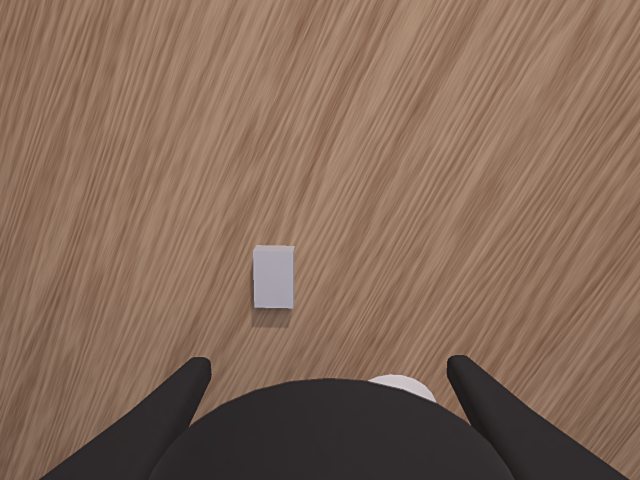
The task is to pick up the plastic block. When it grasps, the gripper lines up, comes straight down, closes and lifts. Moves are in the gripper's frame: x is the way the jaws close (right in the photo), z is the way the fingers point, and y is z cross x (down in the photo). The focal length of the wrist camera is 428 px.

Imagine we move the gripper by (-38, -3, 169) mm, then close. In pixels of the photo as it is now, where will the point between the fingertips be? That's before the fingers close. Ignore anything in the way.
(273, 235)

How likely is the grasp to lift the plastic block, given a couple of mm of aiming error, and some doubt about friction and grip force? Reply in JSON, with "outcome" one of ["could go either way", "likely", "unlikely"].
{"outcome": "unlikely"}
